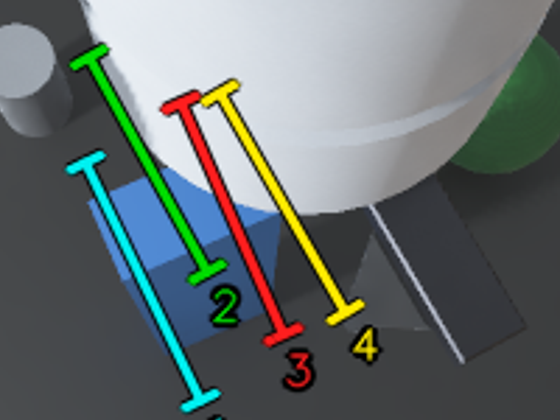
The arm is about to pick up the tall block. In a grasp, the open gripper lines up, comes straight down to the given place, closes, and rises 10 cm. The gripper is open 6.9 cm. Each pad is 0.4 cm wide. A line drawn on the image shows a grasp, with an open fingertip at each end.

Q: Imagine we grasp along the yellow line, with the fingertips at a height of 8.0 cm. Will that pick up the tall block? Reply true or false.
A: false
